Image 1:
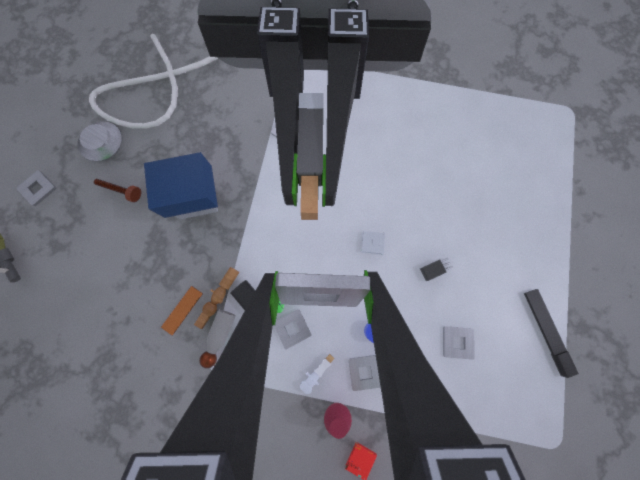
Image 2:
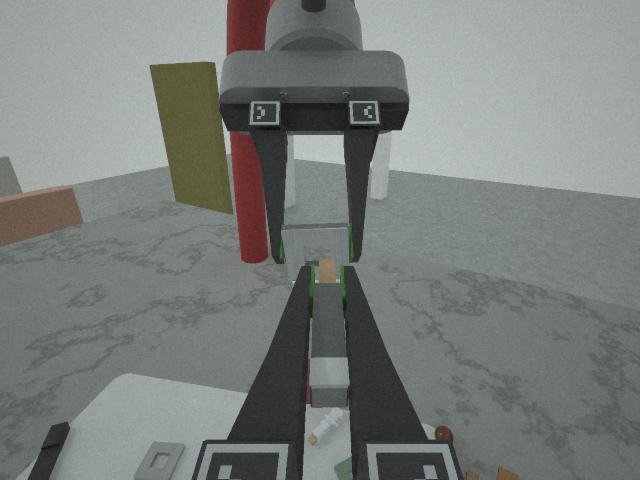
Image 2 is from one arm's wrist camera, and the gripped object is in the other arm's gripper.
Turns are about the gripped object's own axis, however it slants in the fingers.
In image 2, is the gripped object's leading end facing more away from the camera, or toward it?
Toward
